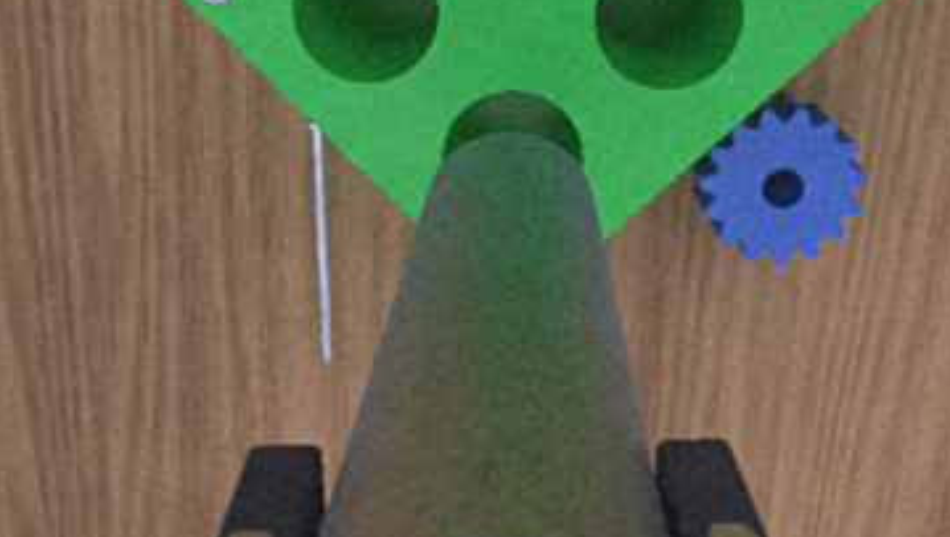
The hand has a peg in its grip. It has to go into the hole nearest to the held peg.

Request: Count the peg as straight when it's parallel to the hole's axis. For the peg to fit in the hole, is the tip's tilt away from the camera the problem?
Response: Yes
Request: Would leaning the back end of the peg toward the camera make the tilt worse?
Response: Yes
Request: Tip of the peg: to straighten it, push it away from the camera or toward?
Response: Toward
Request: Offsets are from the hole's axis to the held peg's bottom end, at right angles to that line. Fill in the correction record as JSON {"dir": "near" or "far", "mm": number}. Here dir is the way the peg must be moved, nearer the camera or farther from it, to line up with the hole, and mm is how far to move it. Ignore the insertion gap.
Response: {"dir": "far", "mm": 4.0}
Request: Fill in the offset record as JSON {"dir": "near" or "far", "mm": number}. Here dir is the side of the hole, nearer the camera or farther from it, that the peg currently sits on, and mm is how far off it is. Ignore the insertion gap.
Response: {"dir": "near", "mm": 4.0}
